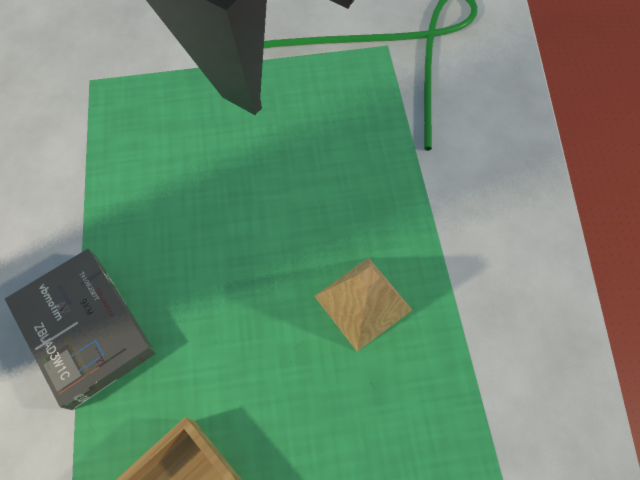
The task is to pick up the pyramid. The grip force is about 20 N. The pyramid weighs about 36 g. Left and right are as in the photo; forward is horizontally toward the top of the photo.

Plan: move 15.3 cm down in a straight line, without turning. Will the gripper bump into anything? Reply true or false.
false
